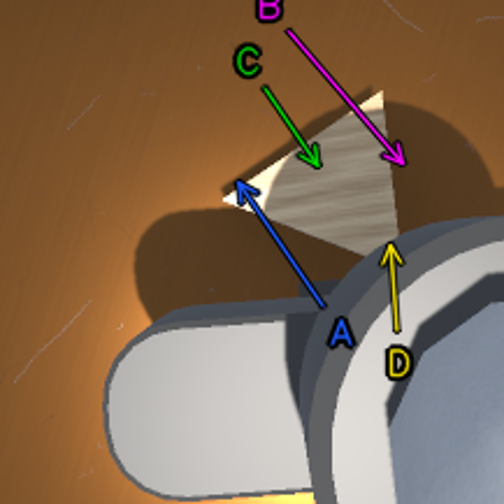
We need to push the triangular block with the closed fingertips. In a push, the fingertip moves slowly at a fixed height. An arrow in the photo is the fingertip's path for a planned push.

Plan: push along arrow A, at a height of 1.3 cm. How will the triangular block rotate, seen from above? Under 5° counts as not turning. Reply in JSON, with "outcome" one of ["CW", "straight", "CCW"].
{"outcome": "CW"}
